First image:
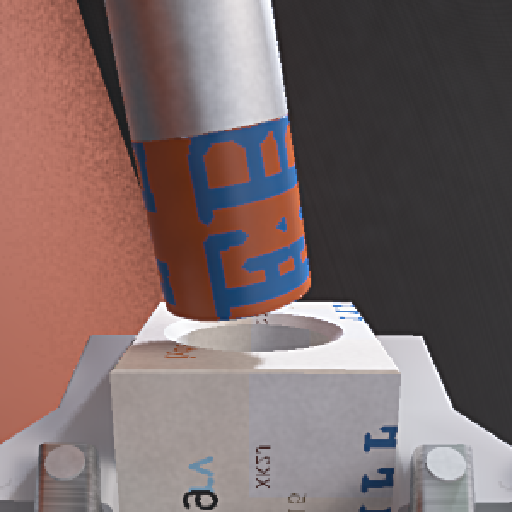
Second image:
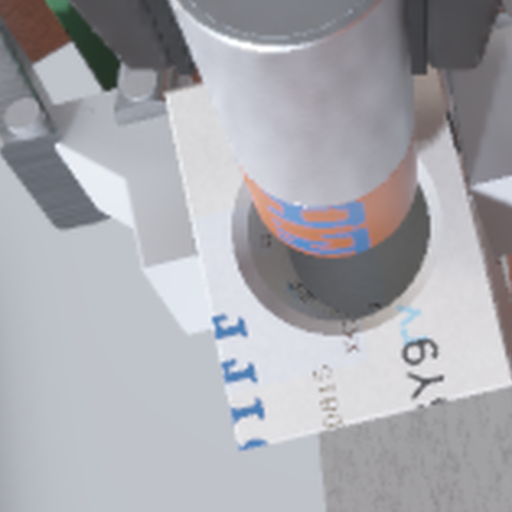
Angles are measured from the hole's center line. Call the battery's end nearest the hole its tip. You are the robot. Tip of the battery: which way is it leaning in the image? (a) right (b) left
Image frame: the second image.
b

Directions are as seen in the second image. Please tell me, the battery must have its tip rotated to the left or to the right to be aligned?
To the right.

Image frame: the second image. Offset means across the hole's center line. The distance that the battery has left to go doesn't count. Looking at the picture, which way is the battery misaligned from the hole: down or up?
Up

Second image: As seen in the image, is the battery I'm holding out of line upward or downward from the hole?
upward

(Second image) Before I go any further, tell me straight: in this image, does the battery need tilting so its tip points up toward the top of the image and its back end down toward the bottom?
Yes

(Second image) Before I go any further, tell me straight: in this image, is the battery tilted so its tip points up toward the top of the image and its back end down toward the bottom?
No

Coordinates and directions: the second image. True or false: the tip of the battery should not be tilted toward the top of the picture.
False

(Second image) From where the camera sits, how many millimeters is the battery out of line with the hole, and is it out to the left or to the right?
0.7 mm, to the right

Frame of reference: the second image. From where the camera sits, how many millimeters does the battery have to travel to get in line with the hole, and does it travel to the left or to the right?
0.7 mm, to the left

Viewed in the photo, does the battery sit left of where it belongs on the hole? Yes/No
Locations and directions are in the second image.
No
